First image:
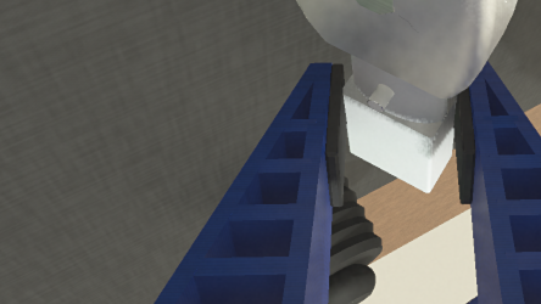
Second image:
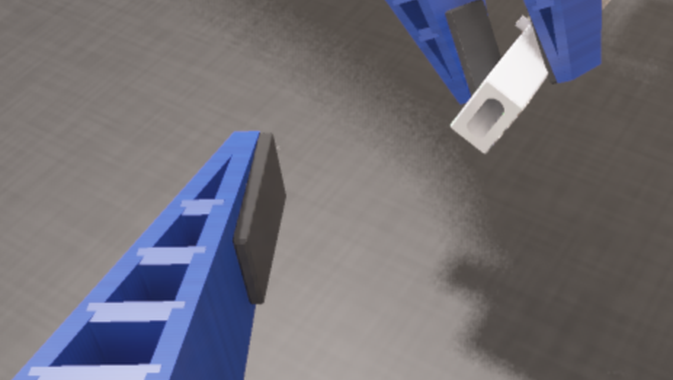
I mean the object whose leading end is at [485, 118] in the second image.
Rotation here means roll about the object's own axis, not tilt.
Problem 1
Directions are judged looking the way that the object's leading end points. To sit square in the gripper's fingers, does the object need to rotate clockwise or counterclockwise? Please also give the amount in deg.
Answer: 31° counterclockwise
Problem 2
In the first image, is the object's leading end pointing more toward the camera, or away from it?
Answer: away
